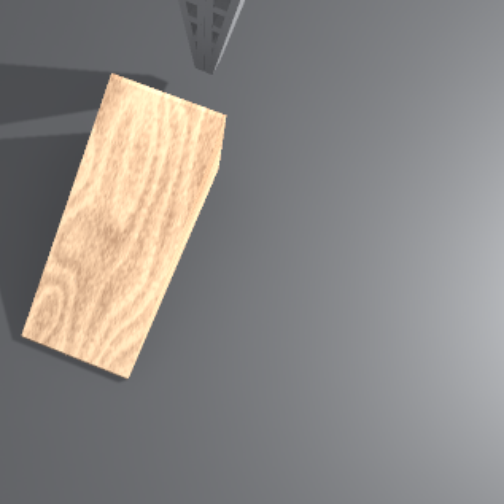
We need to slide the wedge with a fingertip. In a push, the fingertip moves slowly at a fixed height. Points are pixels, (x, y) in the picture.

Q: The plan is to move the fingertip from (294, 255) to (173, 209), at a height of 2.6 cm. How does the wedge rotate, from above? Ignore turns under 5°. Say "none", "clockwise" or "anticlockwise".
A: none
